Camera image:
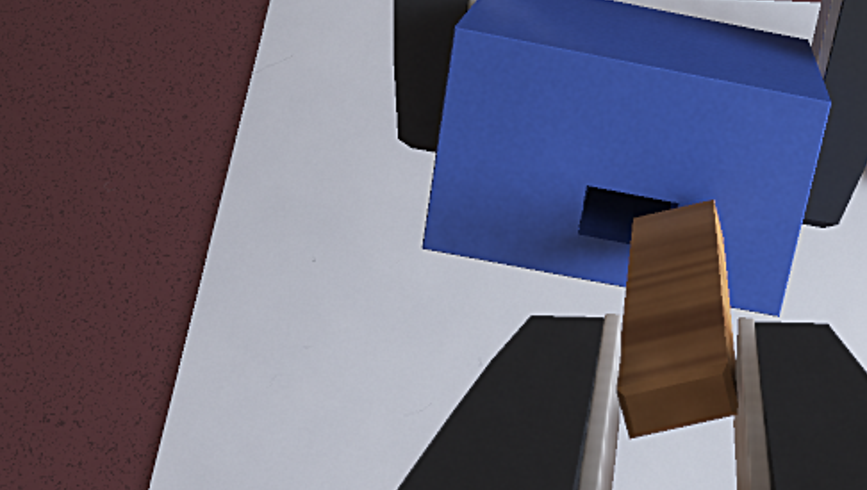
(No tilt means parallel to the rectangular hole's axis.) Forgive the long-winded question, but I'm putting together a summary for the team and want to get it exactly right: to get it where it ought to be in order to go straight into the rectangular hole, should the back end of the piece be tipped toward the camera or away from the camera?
Away
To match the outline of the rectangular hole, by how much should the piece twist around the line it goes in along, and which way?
Clockwise, 25.2°.
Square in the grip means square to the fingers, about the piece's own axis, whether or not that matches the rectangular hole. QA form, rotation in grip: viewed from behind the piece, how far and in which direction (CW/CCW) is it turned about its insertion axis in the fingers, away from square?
15.3° CCW
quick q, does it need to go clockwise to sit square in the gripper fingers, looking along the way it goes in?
yes
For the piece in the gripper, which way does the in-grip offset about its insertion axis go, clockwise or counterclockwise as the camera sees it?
counterclockwise
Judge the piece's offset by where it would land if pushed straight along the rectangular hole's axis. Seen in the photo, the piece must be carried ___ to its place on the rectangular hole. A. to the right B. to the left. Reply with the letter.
B
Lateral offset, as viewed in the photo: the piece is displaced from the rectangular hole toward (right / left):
Right
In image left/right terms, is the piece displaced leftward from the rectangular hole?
No
